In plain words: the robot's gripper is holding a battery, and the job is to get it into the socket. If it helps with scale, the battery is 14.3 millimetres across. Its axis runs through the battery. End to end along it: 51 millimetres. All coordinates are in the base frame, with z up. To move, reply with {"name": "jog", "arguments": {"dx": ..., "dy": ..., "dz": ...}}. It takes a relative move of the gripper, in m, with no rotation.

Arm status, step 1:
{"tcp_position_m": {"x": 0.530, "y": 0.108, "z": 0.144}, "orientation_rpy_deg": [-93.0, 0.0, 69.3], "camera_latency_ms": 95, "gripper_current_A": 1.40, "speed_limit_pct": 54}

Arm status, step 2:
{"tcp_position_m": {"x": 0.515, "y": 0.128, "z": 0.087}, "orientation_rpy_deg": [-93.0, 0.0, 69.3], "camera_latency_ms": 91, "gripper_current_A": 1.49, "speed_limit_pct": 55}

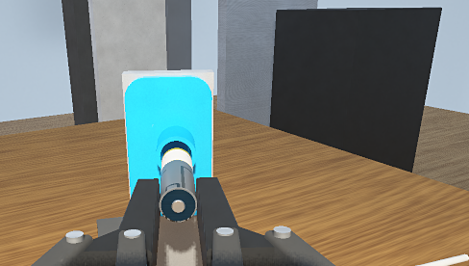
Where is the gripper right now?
{"x": 0.515, "y": 0.128, "z": 0.087}
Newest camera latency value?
91 ms
